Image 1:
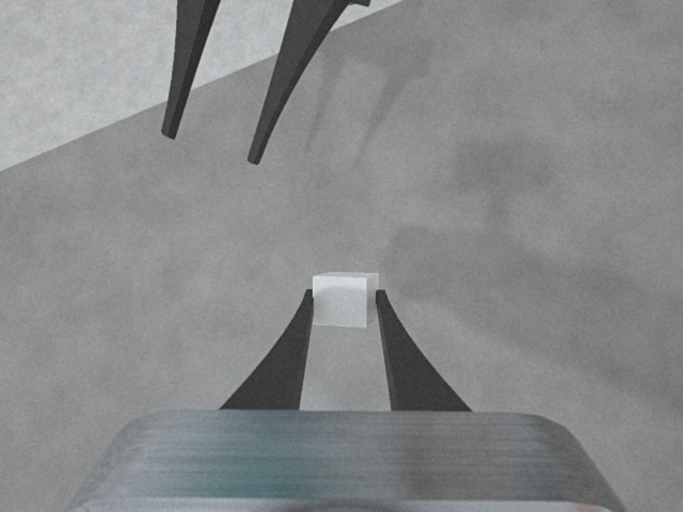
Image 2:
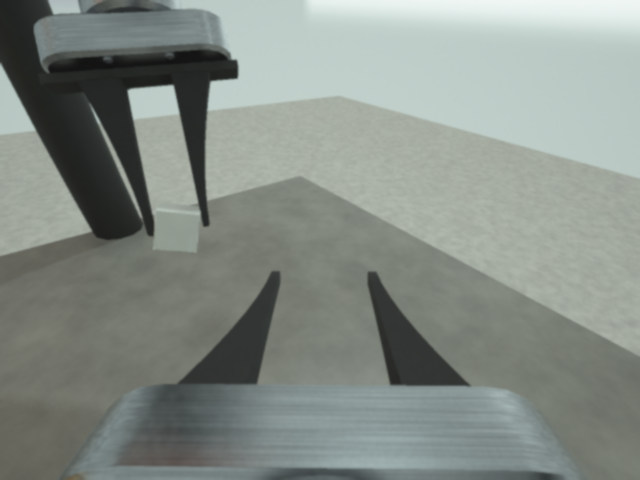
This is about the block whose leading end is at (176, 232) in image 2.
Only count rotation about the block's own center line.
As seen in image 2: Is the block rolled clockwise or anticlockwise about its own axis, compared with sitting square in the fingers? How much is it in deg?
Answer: 17 deg clockwise
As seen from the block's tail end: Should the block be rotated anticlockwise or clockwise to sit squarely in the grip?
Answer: clockwise
